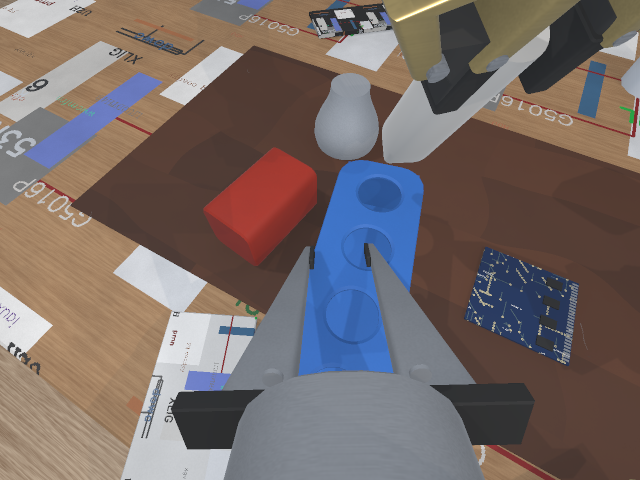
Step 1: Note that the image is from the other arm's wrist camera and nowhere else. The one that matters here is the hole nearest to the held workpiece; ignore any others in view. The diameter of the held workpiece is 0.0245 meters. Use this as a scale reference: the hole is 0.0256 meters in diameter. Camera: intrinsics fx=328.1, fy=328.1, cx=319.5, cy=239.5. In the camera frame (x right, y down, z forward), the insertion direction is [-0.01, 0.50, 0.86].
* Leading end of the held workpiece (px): (389, 157)
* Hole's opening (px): (380, 192)
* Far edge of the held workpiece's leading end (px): (391, 152)
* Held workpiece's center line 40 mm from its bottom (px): (427, 114)
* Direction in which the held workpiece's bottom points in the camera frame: [-0.17, 0.18, 0.97]
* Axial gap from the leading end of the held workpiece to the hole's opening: 28.7 mm
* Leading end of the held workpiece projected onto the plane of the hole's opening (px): (380, 192)
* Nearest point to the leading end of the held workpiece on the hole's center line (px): (389, 157)

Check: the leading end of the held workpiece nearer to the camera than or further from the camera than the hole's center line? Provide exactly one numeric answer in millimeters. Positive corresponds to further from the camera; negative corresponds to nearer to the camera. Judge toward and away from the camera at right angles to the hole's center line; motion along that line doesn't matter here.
-0.2

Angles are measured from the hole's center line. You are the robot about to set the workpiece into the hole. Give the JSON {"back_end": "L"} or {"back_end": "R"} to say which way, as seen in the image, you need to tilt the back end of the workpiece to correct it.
{"back_end": "L"}

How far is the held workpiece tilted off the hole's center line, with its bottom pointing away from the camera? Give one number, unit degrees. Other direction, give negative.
+16

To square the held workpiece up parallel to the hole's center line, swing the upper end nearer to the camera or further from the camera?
Further
